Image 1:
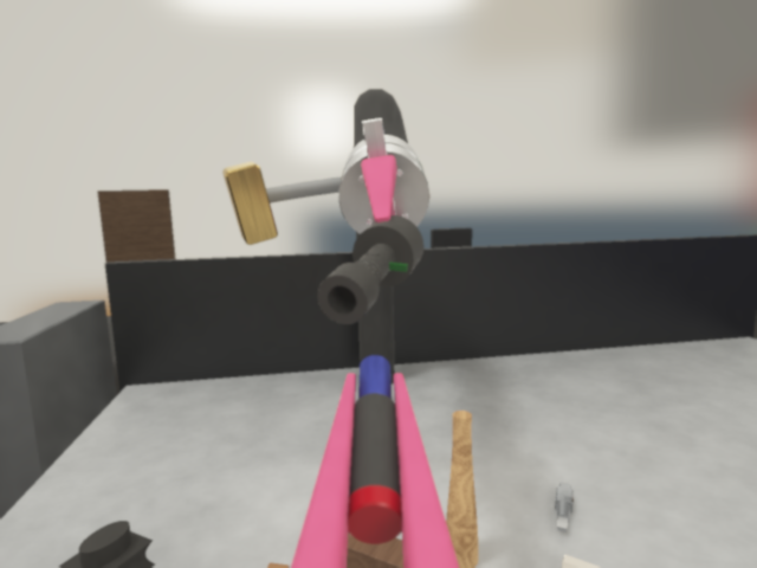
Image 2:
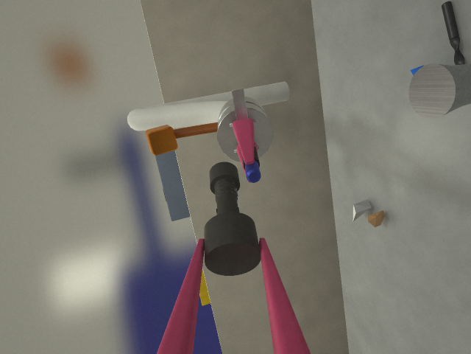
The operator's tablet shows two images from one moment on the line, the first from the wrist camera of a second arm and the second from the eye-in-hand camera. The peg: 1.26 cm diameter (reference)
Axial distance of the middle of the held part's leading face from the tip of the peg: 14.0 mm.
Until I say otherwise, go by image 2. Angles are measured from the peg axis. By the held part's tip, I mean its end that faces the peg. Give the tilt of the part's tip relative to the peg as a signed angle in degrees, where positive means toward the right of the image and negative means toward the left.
-3°

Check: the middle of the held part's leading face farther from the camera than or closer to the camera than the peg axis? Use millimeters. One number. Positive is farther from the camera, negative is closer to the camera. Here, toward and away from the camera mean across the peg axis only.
-11.8

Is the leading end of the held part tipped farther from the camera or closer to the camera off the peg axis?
Closer

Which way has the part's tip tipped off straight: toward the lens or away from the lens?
Toward the lens, by 18°.

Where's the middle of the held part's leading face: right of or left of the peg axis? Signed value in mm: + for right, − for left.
-24.5

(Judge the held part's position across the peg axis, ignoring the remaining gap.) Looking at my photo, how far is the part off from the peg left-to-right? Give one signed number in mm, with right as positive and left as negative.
-24.5 mm
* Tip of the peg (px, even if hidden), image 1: [374, 365]
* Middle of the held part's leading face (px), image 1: [341, 300]
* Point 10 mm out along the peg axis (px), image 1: [374, 352]
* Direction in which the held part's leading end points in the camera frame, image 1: [-0.31, 0.36, -0.88]
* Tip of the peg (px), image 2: [253, 177]
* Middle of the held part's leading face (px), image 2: [223, 172]
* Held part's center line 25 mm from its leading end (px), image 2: [226, 194]
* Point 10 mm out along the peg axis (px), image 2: [254, 181]
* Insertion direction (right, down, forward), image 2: [-0.01, -0.39, 0.92]
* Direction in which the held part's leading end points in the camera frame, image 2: [-0.09, -0.65, 0.75]
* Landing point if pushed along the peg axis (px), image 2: [223, 166]
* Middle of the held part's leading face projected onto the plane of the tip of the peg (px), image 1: [339, 315]
